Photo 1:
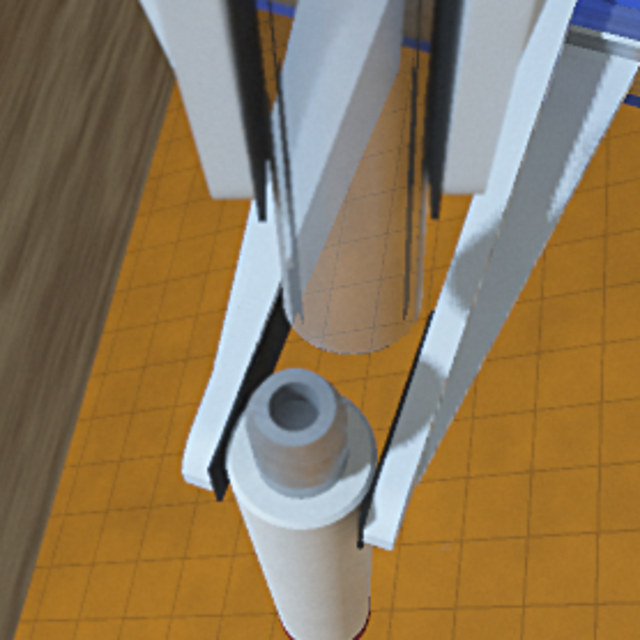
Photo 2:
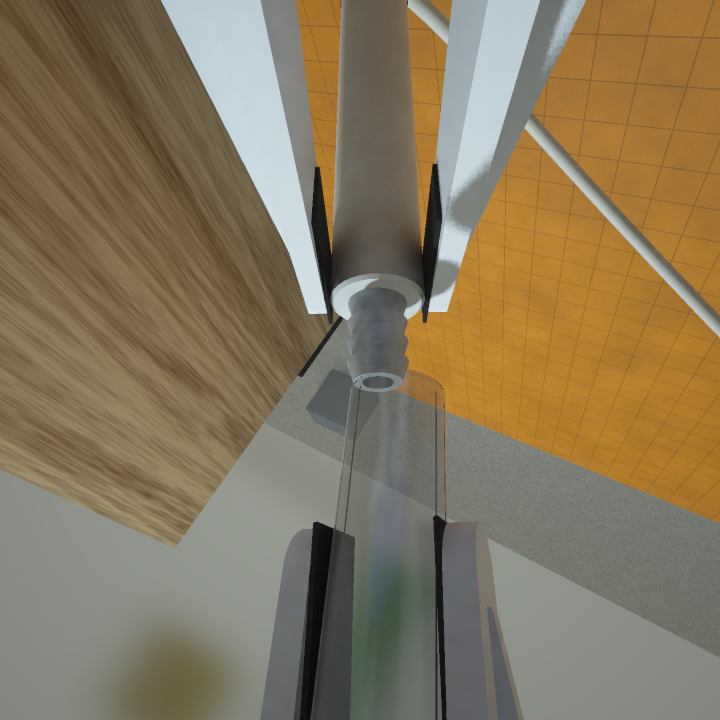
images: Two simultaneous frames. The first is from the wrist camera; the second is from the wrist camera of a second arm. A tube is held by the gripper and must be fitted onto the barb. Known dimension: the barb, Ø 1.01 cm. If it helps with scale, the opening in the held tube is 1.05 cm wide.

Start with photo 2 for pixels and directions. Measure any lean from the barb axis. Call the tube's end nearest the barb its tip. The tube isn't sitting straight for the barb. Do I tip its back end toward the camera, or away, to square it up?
Away

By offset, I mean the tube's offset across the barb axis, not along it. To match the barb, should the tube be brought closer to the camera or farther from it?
Farther

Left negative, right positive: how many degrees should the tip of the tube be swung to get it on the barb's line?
-4°

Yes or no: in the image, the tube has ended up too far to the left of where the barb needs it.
No

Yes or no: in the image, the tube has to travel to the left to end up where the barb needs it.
Yes

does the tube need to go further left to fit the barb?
yes
